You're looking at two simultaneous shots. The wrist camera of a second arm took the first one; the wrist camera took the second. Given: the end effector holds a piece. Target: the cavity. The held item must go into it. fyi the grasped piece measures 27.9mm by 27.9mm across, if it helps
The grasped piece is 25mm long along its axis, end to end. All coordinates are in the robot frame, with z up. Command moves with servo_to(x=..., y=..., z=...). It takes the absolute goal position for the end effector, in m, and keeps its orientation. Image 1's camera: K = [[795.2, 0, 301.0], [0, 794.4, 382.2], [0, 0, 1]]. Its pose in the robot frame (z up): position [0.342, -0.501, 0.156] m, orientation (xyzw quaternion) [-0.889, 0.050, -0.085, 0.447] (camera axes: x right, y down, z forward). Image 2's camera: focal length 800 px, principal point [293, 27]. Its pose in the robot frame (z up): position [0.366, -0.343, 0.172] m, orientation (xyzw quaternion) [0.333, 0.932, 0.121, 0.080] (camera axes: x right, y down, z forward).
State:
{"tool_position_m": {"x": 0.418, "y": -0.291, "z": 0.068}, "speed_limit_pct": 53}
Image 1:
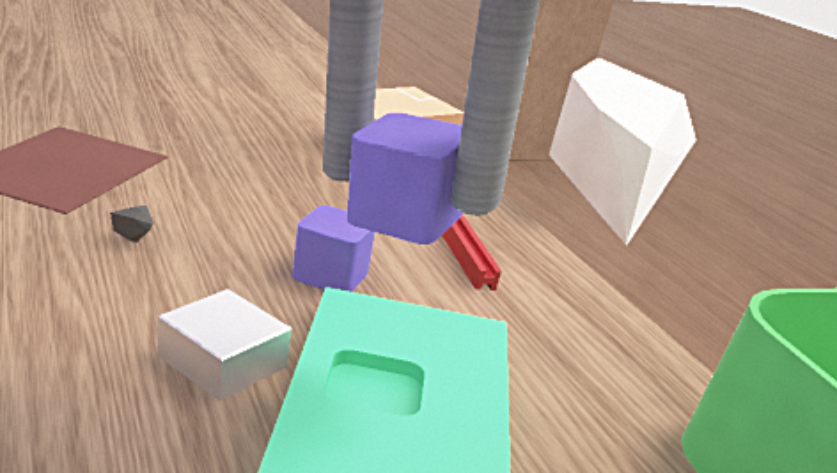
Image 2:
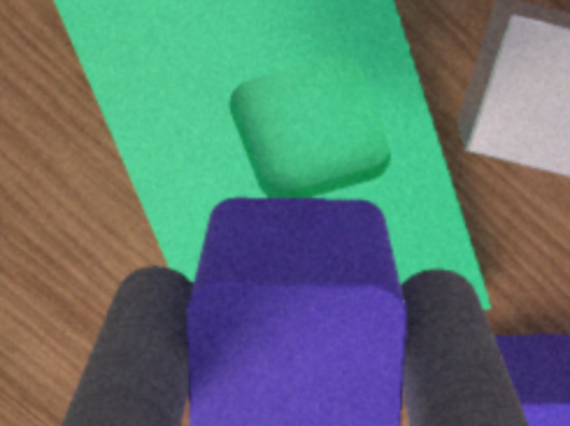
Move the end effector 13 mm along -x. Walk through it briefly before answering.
Now at {"x": 0.418, "y": -0.291, "z": 0.068}
Move by {"x": -0.013, "y": 0.000, "z": 0.000}
x: 0.418 - 0.013 = 0.405
y: -0.291 + 0.000 = -0.291
z: 0.068 + 0.000 = 0.068
Answer: servo_to(x=0.405, y=-0.291, z=0.068)
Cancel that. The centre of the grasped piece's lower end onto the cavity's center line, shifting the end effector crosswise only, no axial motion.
servo_to(x=0.419, y=-0.291, z=0.068)
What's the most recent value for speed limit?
53%
